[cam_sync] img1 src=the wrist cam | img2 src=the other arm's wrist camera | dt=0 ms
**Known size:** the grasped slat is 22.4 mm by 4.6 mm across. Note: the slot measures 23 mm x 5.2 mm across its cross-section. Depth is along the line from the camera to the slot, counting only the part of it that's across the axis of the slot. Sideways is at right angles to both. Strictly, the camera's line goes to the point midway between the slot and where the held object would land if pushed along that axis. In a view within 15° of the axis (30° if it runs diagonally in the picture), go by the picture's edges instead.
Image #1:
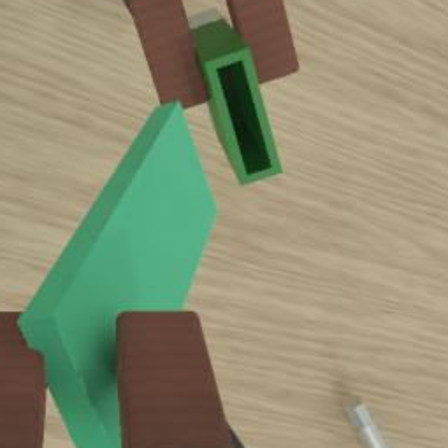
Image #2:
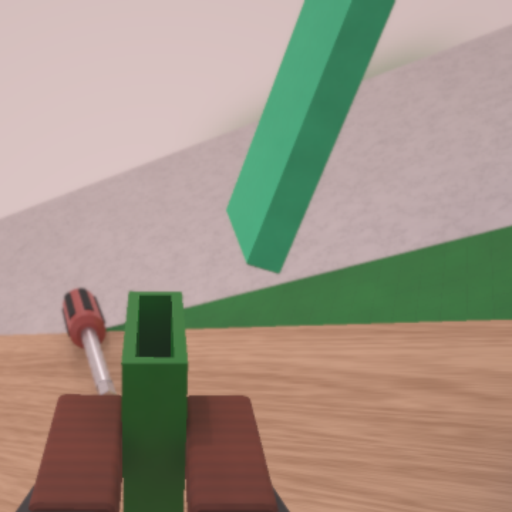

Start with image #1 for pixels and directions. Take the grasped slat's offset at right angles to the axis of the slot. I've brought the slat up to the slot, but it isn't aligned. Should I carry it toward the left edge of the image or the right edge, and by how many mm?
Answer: The right edge, 13 mm

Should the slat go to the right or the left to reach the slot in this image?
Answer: The right

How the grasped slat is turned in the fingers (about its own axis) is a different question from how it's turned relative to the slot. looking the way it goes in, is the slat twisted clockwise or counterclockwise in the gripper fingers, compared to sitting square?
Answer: counterclockwise

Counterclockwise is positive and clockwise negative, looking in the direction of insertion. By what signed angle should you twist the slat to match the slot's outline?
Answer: -2°

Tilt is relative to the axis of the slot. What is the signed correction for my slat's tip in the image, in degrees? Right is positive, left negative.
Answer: -17°

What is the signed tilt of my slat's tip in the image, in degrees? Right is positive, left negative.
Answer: 17°

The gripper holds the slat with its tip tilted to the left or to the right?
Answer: The tip is tilted to the right.
